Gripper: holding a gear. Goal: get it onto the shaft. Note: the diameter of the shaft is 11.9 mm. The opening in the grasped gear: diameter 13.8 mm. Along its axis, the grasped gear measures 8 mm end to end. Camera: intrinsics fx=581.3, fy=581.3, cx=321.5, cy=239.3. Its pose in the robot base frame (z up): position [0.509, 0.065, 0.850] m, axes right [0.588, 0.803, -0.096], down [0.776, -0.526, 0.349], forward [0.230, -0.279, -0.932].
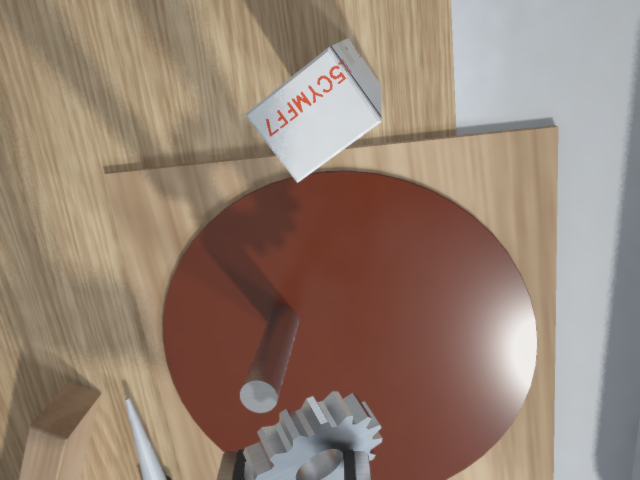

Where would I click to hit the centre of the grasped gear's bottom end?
x=306, y=441

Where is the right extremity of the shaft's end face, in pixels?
x=277, y=401

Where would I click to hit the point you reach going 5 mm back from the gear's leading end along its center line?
x=314, y=456

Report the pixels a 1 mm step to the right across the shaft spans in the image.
3.2

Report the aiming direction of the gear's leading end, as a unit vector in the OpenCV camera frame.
[-0.45, -0.57, 0.69]

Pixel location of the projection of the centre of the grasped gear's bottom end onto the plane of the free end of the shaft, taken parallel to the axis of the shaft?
x=314, y=393

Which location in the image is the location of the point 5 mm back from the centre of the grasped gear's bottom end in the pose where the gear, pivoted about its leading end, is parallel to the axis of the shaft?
x=303, y=454

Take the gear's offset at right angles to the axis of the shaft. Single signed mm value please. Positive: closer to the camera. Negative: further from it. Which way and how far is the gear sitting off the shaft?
6.5

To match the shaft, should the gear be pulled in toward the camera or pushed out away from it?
Pushed out

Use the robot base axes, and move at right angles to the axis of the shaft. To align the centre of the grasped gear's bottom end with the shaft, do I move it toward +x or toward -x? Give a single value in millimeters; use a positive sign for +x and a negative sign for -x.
-8.4

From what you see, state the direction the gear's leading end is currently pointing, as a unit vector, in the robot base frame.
[-0.54, -0.25, -0.80]

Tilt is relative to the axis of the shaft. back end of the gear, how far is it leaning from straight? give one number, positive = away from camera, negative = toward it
+12°

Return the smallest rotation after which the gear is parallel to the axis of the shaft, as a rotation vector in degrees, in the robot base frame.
[15, -33, 0]

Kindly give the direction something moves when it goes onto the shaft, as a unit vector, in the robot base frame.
[0.00, 0.00, -1.00]

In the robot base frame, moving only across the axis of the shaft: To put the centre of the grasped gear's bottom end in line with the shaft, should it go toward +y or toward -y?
-y

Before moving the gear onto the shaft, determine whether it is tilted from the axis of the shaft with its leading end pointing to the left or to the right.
Left

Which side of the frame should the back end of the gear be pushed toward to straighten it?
Left
